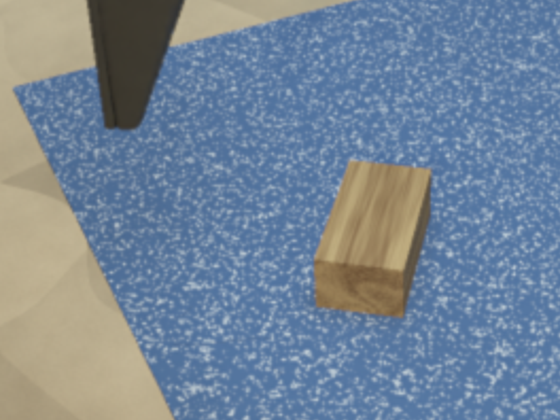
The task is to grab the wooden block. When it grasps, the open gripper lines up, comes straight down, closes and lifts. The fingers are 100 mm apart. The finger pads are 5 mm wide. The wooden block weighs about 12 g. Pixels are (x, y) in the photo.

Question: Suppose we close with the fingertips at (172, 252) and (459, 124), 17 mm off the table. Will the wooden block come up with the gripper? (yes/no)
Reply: no
